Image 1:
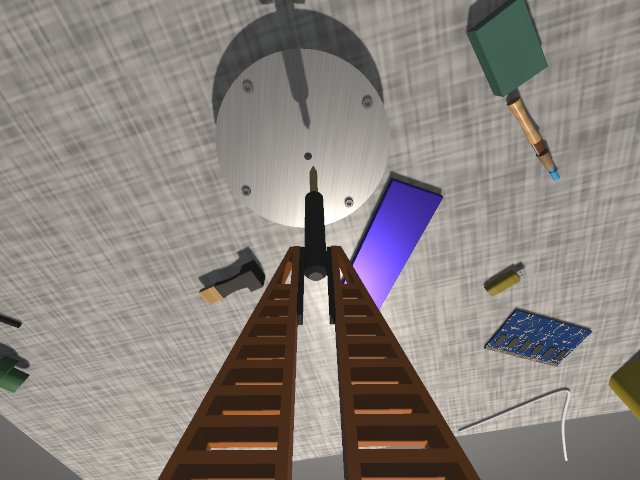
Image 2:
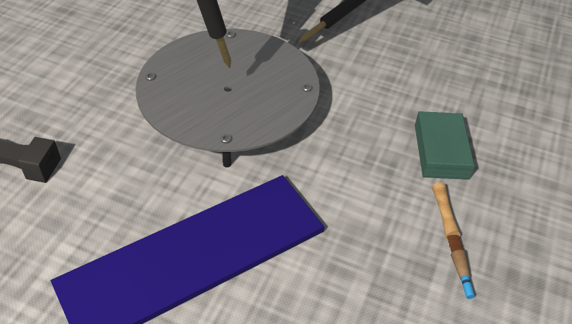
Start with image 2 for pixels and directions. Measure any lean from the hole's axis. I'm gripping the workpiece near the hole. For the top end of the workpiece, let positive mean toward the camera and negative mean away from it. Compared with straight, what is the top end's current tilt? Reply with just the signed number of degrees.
12.3
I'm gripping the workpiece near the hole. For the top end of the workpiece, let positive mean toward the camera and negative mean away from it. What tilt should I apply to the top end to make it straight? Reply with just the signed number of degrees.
-12.3
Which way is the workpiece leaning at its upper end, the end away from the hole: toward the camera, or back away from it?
Toward the camera
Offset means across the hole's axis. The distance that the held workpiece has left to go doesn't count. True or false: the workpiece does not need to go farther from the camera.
False
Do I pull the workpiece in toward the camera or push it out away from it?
Push it out away from the camera, 3 mm.
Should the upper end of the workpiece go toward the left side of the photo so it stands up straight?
No
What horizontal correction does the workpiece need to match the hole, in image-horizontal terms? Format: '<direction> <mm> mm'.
left 2 mm
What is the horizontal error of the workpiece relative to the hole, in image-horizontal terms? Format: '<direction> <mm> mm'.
right 2 mm
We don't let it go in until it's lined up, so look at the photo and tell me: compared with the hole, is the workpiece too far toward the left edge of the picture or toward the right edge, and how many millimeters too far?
Toward the right edge, 2 mm
